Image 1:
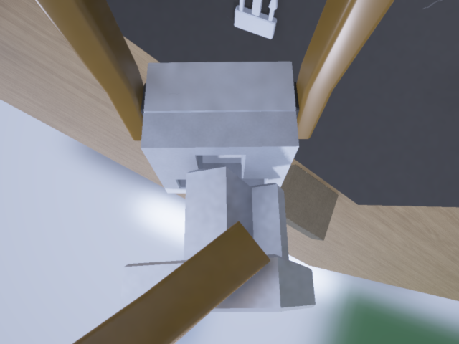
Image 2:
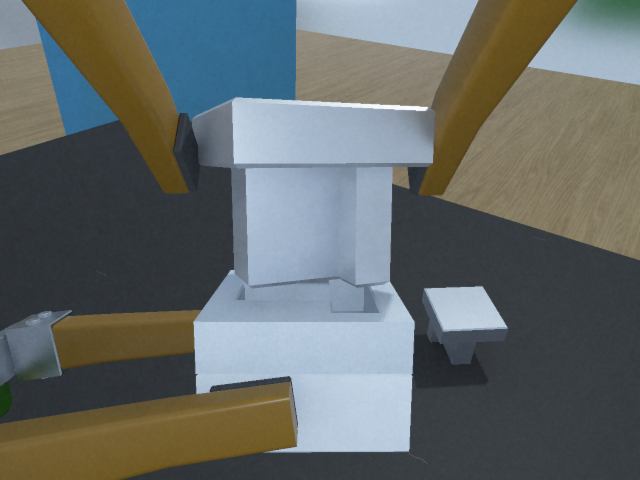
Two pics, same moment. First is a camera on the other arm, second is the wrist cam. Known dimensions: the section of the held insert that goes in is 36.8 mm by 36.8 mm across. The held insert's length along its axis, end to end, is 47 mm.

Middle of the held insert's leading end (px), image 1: (226, 182)
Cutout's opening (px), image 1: (221, 173)
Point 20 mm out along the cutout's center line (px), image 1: (221, 223)
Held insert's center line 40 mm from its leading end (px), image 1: (228, 288)
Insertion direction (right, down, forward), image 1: [-0.01, -0.94, 0.34]
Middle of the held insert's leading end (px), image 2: (302, 276)
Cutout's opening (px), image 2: (306, 291)
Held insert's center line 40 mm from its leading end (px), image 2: (301, 137)
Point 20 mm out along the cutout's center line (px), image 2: (306, 223)
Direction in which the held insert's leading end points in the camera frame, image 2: [0.00, 0.99, 0.17]
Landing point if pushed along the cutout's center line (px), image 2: (302, 289)
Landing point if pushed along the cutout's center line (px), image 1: (226, 172)
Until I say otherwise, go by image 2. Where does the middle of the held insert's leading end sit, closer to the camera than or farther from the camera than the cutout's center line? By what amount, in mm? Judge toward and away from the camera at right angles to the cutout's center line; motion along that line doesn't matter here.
Farther, 2 mm
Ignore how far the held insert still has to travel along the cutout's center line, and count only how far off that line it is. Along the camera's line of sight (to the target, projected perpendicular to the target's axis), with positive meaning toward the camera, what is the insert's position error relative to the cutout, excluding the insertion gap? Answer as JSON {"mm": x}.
{"mm": -2}
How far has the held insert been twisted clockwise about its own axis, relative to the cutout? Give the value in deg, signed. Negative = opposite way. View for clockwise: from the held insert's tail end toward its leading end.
-23
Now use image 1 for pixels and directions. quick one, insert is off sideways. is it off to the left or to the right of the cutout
to the right
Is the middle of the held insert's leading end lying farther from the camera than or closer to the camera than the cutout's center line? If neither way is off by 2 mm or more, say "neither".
neither
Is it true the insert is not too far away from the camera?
Yes
